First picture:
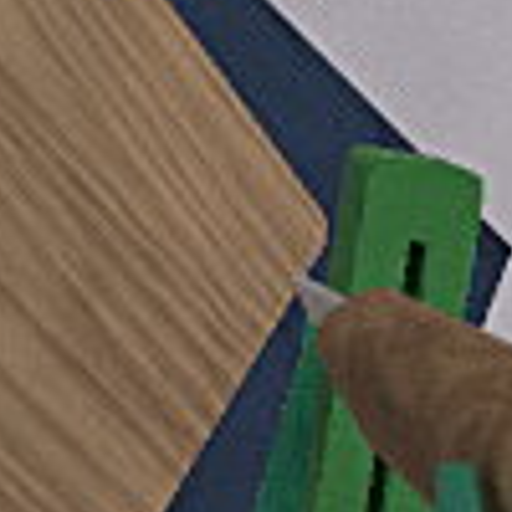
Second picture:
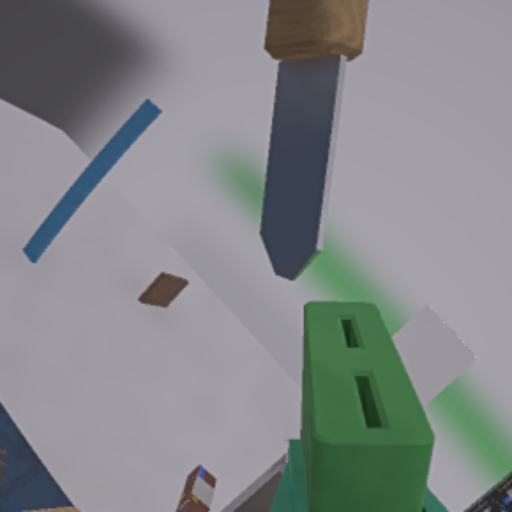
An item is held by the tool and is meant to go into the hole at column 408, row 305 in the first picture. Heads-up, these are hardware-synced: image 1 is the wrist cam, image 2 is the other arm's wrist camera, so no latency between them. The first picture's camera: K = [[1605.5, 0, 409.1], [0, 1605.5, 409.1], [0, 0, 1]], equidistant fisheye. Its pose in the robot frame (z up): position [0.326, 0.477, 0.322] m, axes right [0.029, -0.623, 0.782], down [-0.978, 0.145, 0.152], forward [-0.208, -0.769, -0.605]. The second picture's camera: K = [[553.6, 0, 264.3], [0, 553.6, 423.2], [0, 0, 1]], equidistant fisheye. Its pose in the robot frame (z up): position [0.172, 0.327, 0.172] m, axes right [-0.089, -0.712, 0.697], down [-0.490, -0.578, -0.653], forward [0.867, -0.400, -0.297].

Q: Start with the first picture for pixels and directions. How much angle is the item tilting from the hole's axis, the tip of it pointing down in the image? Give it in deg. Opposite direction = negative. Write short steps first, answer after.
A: Tip at x=318, y=326
50 mm back along its center line: x=389, y=375
If it were straight, that would be at x=343, y=391
The difference has a component of 14.0 px up in the image
At about 8.01 px/mm, that's 14.0 / 8.01 = 1.7 mm
Its back end leans asin(1.7 / 50) = 2° that way, so its tip points down in the image
=> +2

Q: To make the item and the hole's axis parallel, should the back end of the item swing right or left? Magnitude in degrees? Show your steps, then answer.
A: Tip at x=318, y=326
50 mm back along its center line: x=389, y=375
If it were straight, that would be at x=343, y=391
The difference has a component of 46.6 px right
At about 8.13 px/mm, that's 46.6 / 8.13 = 5.7 mm
Its back end leans asin(5.7 / 50) = 7° that way, so its tip points left
=> Left, 7°

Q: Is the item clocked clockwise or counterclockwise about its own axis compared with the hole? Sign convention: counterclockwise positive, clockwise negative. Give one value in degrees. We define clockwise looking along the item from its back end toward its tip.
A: +38

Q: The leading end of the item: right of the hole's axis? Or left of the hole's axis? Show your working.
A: Tip at x=318, y=326, hole at x=408, y=305
Gap along the axis ≈ 12.9 mm
Pushed straight in, it lands at x=313, y=313
Its miss has a component of 94.9 px left
Scale that way ≈ 6.19 px/mm
Offset = 94.9 / 6.19 = 15.3 mm
=> Left
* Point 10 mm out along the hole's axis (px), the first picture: x=415, y=315
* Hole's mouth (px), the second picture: x=349, y=329
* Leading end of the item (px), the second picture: x=284, y=277
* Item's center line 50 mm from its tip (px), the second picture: x=312, y=47
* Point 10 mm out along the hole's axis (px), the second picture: x=352, y=288
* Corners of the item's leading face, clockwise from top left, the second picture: x=275, y=274, x=278, y=274, x=294, y=280, x=291, y=281
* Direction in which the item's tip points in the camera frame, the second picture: [-0.10, 0.89, 0.45]
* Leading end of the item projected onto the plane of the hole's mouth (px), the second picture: x=284, y=333

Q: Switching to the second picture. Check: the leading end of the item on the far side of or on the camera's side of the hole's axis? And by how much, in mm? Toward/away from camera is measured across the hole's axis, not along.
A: Camera's side, 4.3 mm

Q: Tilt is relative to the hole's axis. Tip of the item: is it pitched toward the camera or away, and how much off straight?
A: Toward, 3°

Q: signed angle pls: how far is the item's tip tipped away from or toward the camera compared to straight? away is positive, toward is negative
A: -3°
